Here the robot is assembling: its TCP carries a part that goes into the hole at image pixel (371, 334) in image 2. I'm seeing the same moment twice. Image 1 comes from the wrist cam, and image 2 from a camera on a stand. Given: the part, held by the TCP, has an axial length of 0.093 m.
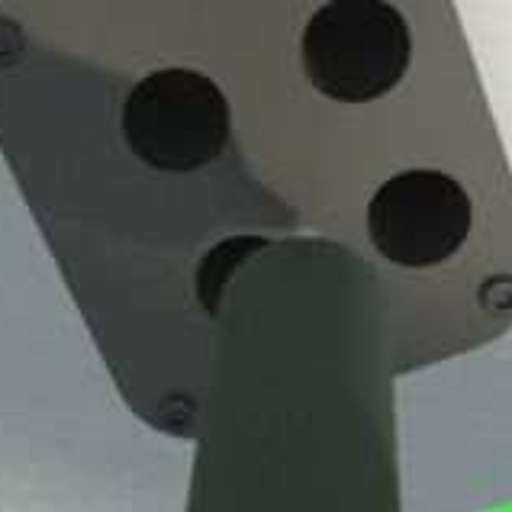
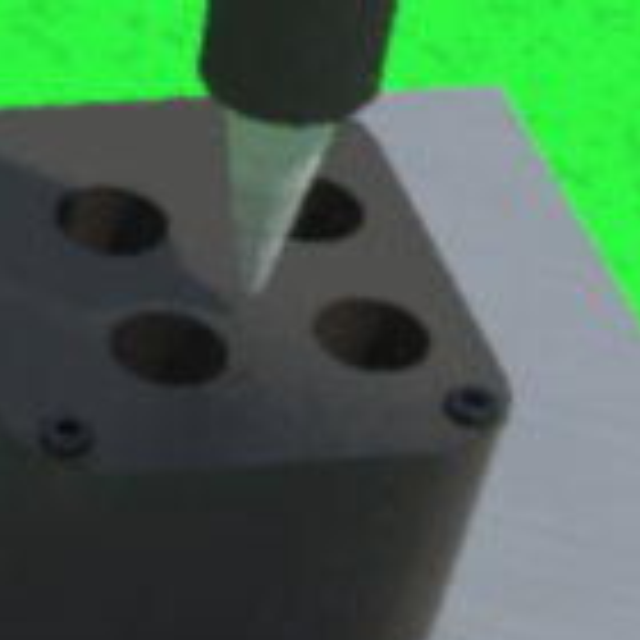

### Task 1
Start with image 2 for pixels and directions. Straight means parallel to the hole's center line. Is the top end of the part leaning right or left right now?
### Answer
Left
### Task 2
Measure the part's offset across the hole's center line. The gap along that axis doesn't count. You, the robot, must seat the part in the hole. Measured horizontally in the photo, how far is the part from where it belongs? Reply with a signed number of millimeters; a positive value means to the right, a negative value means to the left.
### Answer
-13 mm
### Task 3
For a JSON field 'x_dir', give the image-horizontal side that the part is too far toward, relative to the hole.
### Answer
left
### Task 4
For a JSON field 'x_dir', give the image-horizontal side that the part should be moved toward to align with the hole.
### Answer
right
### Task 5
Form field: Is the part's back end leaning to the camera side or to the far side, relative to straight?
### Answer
The back end leans 2° to the far side.
